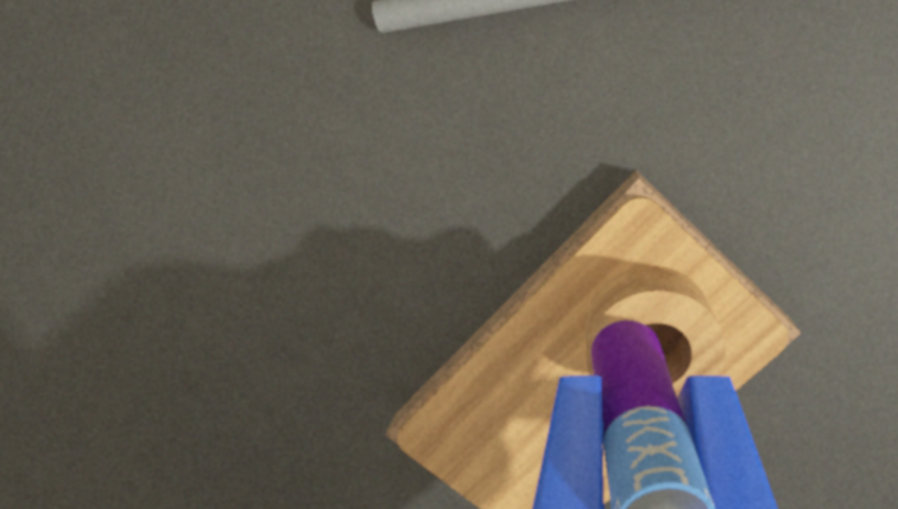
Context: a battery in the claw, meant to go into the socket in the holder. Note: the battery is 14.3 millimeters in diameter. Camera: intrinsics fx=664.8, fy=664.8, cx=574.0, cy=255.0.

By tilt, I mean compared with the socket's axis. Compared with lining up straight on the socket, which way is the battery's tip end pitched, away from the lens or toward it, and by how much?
Toward the lens, 2°
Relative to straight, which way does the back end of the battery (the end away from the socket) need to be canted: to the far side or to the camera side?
Camera side
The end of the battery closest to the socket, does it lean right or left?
It leans left.
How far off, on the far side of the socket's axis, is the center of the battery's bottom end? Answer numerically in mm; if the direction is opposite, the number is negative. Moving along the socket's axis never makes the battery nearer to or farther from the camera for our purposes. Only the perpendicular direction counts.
-2.8
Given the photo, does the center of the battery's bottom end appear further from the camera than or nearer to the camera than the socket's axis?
nearer
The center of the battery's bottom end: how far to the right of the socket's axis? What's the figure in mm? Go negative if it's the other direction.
-6.1
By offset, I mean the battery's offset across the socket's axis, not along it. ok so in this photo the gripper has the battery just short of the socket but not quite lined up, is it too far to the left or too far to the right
too far to the left
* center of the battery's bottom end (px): (625, 350)
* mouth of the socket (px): (655, 355)
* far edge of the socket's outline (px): (661, 387)
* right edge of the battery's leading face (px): (658, 343)
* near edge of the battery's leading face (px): (619, 320)
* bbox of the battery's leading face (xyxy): [590, 319, 659, 380]
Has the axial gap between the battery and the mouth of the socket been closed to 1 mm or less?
yes
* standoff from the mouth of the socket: 0.5 mm
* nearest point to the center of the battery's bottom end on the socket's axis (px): (656, 357)
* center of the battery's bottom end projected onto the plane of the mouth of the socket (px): (624, 349)
